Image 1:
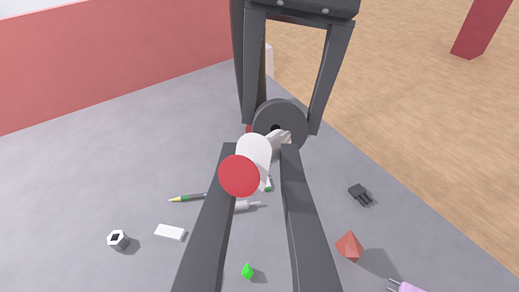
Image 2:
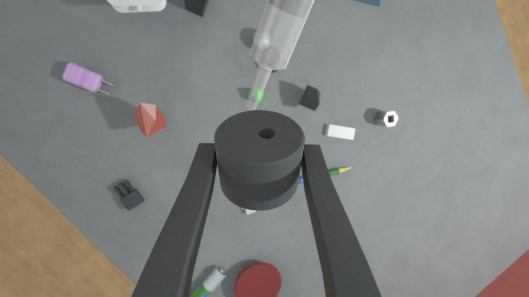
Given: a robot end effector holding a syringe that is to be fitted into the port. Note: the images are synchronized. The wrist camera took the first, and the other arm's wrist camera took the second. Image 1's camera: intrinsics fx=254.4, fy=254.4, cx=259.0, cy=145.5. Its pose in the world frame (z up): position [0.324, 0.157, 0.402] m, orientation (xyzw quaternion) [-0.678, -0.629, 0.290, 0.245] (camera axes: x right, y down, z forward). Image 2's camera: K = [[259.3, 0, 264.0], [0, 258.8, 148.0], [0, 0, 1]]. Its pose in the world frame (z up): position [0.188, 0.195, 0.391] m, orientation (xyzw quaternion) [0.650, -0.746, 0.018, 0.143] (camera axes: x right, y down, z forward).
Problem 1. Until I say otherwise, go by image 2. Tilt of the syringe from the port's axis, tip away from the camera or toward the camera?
toward

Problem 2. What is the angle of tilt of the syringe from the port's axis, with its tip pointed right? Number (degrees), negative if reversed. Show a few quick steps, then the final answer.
Tip at (250, 107)
30 mm back along its center line: (274, 44)
If it were straight, that would be at (249, 41)
The difference has a component of 24.7 px right
At about 2.53 px/mm, that's 24.7 / 2.53 = 9.8 mm
Its rear end leans asin(9.8 / 30) = 19° that way, so its tip points left
Answer: -19

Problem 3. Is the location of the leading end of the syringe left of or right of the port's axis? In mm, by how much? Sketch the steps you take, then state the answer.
Tip at (250, 107), port at (266, 133)
Gap along the axis ≈ 16.0 mm
Pushed straight in, it lands at (250, 134)
Its miss has a component of 16.0 px left
Scale that way ≈ 1.97 px/mm
Offset = 16.0 / 1.97 = 8.1 mm
Answer: left, 8.1 mm
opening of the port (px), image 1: (275, 129)
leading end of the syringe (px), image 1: (287, 133)
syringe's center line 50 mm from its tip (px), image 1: (267, 151)
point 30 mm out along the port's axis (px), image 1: (278, 138)
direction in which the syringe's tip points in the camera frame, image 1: [0.34, -0.25, 0.91]
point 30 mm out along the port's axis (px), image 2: (268, 78)
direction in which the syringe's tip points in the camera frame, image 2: [-0.34, 0.75, 0.57]
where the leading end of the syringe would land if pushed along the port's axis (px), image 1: (285, 129)

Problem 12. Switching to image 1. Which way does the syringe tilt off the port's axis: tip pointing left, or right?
right
